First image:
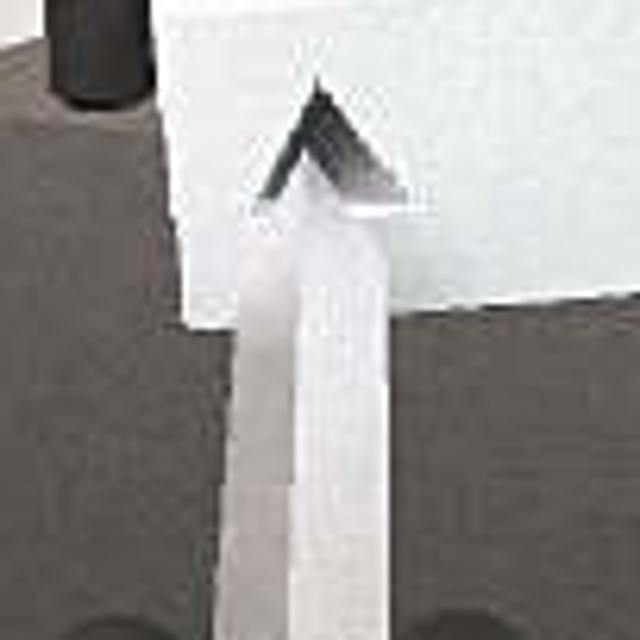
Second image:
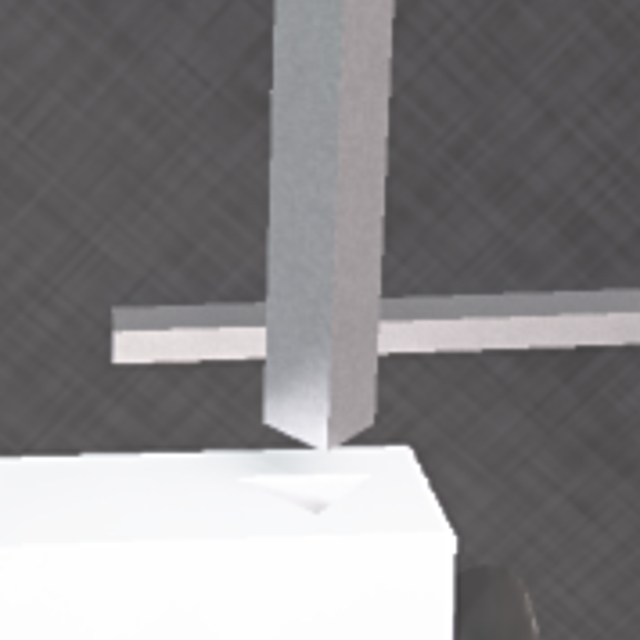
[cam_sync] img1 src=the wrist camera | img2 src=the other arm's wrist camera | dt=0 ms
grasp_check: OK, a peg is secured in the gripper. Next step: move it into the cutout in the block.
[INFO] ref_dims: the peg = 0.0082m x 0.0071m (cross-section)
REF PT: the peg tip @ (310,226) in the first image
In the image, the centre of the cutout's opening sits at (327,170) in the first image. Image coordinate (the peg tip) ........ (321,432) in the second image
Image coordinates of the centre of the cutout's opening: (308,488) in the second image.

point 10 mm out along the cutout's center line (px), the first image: (330,246)
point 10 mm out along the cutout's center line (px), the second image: (309,354)
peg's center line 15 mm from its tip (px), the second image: (329,227)
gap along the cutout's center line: 3.7 mm
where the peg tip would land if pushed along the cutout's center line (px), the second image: (321,480)
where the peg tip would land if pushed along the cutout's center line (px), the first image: (310,198)
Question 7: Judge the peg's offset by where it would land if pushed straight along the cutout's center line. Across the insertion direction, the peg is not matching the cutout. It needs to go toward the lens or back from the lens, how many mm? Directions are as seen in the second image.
Toward the lens, 1.7 mm.
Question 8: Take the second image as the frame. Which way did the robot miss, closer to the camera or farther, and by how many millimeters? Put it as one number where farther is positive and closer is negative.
+1.7 mm
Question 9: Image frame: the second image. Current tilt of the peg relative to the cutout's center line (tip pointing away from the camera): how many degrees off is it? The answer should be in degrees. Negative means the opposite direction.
0
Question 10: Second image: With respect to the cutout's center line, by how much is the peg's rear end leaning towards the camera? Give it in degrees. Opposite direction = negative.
0
